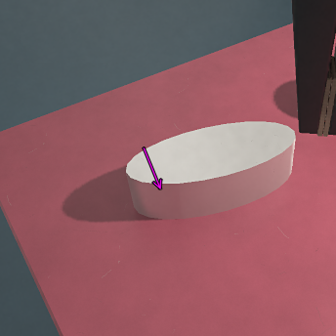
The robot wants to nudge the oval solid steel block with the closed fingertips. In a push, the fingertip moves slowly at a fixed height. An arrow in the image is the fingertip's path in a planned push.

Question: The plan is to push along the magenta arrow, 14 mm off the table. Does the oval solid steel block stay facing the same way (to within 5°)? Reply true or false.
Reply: false
